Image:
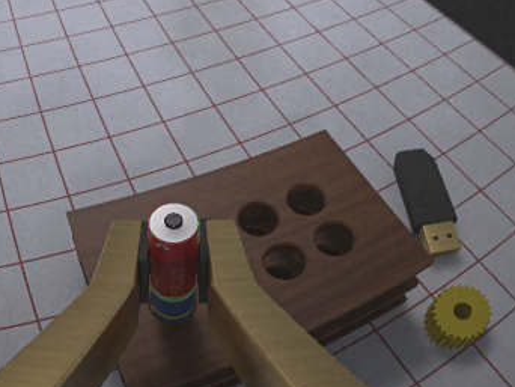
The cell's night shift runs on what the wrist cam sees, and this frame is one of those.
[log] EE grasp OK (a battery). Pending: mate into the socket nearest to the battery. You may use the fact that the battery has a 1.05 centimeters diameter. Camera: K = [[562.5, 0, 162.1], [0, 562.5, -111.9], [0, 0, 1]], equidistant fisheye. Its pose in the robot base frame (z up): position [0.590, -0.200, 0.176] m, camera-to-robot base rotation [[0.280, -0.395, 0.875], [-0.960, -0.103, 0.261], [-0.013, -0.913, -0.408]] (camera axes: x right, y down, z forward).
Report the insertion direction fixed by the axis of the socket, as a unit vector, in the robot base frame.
[0.00, 0.00, -1.00]

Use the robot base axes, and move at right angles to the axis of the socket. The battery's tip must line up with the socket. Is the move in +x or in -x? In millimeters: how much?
+x, 2.5 mm

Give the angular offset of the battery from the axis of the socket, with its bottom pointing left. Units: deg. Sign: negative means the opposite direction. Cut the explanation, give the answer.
0

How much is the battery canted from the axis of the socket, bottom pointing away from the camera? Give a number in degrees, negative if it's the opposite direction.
0

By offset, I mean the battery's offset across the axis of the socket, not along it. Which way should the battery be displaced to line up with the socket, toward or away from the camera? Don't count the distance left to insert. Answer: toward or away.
away

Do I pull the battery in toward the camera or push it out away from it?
Push it out away from the camera, 2.6 mm.

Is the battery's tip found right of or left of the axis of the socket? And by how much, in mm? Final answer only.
Right, 0.1 mm

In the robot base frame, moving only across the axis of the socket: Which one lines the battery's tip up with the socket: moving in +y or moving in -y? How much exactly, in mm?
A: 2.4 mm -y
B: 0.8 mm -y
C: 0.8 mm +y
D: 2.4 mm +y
C

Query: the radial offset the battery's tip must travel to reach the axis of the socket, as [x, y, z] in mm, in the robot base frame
[2.5, 0.8, 0.0]
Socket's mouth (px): (173, 303)
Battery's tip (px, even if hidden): (173, 306)
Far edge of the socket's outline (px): (173, 284)
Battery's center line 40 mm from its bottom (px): (173, 232)
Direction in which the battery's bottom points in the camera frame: [0.01, 0.91, 0.41]
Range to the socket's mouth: 16.0 cm
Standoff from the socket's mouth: 3.5 mm
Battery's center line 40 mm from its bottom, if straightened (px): (173, 232)
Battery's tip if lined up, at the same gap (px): (173, 298)
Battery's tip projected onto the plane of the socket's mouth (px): (173, 311)
